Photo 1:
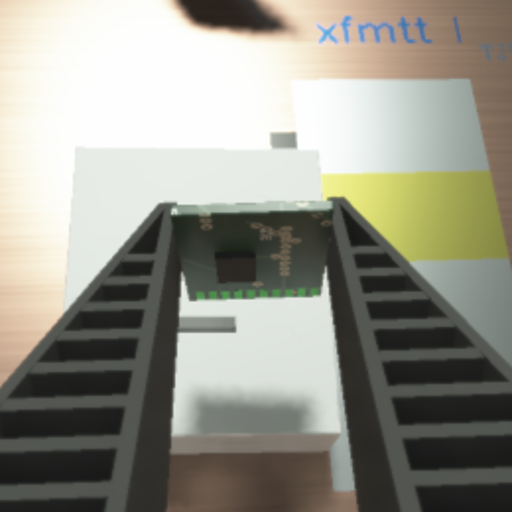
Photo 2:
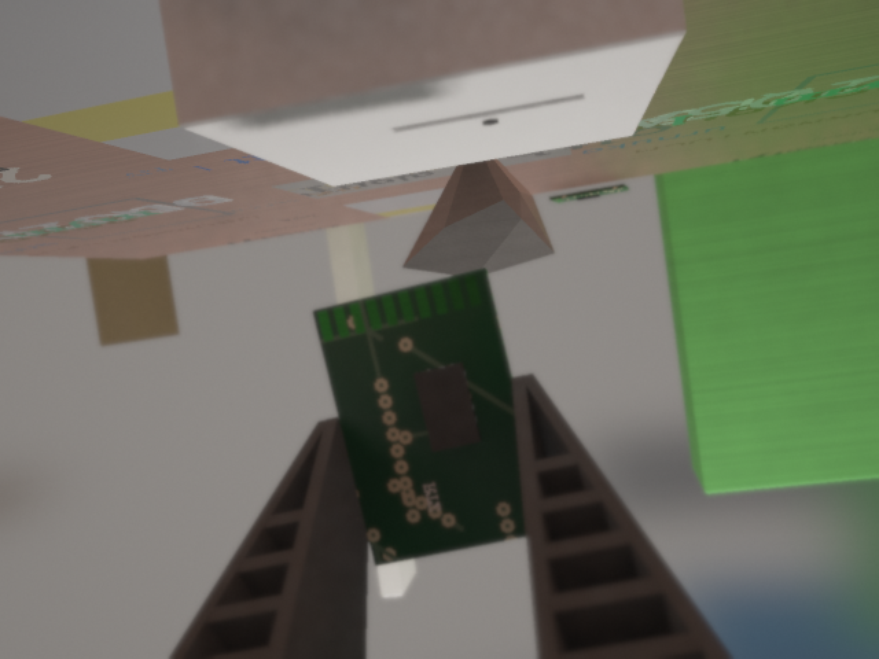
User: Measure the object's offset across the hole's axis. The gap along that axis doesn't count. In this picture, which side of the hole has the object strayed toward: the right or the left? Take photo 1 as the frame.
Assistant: It has strayed toward the right.
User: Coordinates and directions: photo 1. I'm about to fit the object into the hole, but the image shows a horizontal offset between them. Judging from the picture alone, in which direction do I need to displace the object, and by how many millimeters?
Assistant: Left, 13 mm.
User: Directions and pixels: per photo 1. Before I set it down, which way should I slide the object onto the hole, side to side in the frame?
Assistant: Left
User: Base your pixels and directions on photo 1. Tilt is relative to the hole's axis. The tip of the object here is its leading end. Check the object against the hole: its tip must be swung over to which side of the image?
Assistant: Left
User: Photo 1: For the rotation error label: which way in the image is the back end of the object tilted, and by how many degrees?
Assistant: Left, 5°
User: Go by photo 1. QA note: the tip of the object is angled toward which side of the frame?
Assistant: Right
